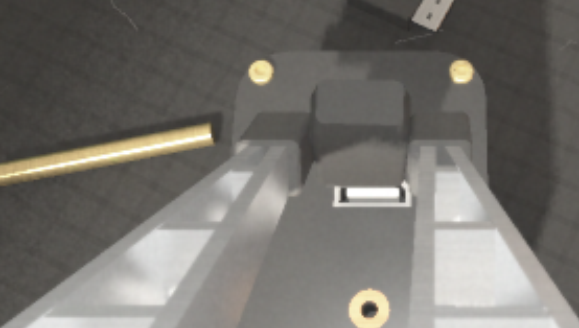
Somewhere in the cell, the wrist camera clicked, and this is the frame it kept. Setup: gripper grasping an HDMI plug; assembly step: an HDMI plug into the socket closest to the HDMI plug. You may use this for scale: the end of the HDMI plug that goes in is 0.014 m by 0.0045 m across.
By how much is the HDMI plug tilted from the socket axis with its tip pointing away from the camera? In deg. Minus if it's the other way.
1
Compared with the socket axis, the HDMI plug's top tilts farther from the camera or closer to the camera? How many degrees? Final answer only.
closer, 1°
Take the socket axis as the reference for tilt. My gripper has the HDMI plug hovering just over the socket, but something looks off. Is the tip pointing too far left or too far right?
Too far left.
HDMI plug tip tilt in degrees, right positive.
-4
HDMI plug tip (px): (361, 177)
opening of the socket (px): (372, 191)
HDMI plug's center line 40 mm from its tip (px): (360, 103)
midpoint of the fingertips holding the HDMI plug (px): (362, 137)
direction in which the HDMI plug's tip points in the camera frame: [-0.07, 0.34, 0.94]
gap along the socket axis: 10.3 mm
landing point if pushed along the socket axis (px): (365, 192)
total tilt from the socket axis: 5°
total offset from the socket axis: 1.5 mm
